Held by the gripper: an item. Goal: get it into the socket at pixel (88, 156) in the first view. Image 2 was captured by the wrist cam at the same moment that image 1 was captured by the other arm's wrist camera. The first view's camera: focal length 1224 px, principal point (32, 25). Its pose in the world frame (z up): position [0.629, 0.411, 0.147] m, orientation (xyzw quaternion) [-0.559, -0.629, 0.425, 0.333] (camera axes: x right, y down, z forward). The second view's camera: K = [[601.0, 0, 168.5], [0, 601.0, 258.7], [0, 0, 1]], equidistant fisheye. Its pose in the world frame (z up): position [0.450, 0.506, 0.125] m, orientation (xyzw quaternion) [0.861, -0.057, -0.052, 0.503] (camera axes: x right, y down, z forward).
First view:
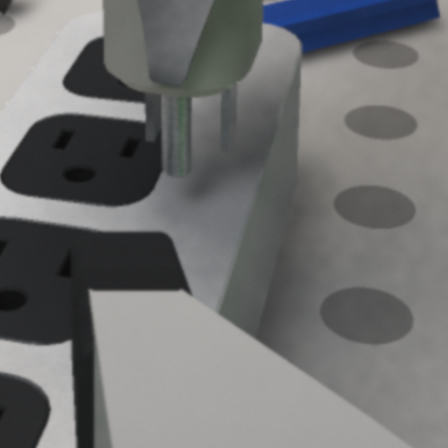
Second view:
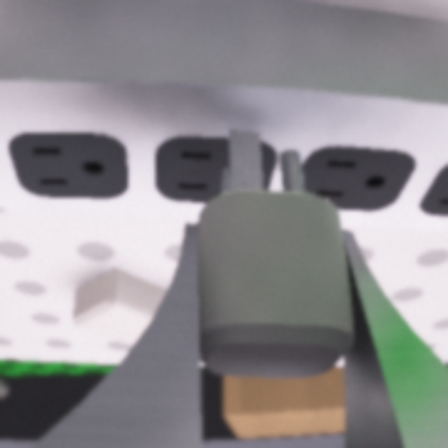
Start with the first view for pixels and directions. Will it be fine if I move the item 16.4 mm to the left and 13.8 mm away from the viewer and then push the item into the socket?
Yes. It's already straight, so go ahead.
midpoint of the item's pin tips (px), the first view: (184, 153)
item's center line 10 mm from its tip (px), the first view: (184, 99)
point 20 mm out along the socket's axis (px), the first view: (84, 56)
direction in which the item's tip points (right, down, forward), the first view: [0.05, 0.91, 0.41]
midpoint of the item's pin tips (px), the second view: (263, 152)
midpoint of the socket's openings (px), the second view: (214, 173)
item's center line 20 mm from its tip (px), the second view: (268, 229)
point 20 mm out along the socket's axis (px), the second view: (215, 241)
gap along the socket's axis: 8.6 mm
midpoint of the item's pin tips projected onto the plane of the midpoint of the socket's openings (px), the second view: (261, 123)
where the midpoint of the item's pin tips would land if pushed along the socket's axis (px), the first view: (184, 197)
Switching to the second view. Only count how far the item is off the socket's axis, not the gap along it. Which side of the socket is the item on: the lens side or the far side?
the lens side
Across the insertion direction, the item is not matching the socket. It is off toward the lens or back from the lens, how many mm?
Toward the lens, 18.0 mm.
